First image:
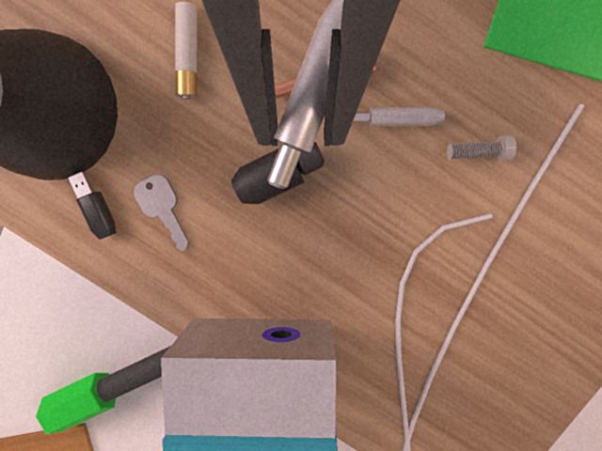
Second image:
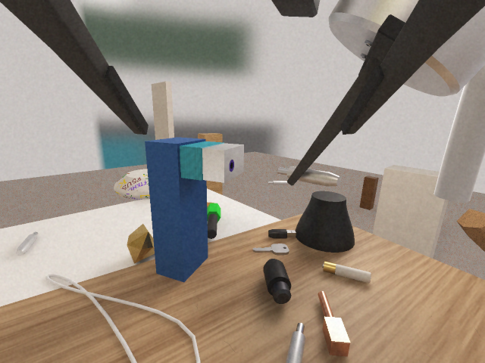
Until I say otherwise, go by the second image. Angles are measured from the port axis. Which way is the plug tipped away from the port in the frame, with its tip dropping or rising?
rising
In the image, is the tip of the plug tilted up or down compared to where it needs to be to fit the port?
up
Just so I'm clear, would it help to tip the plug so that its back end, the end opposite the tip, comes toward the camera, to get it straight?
No
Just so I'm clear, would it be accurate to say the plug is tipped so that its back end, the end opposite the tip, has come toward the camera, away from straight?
Yes
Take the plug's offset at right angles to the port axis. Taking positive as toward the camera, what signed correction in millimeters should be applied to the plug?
+1.1 mm
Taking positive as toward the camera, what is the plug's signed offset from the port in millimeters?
-1.1 mm
